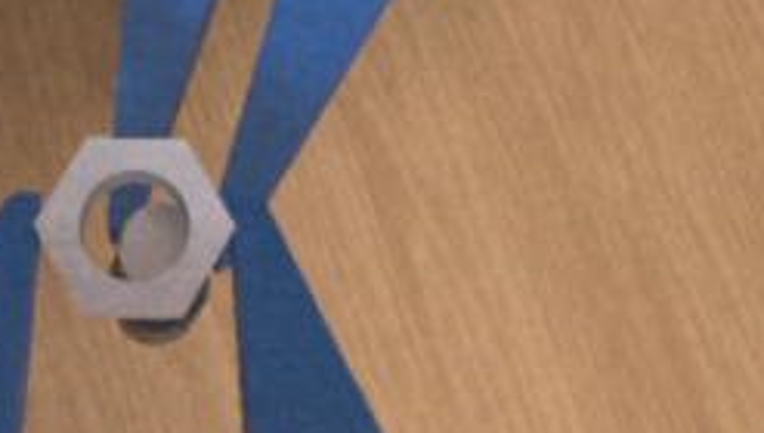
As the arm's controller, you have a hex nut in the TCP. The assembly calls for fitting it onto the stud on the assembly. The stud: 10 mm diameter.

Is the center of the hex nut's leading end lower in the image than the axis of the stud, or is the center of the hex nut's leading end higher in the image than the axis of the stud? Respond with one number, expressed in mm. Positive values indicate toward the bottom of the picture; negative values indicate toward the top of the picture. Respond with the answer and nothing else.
-1
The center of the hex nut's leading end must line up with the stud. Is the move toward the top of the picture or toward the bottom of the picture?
down
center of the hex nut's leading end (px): x=135, y=234
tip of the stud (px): x=164, y=249
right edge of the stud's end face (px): x=213, y=249
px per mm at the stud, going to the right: 10.1
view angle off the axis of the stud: 6°
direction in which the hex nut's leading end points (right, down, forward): [-0.02, 0.27, 0.96]
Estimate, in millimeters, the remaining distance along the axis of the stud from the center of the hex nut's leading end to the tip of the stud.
Unclear when looking along the axis: about 0 to 6 mm. A side view would help.
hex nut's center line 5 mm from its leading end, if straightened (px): x=135, y=228
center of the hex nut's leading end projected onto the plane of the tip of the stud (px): x=136, y=236
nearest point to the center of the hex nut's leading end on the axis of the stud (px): x=165, y=248
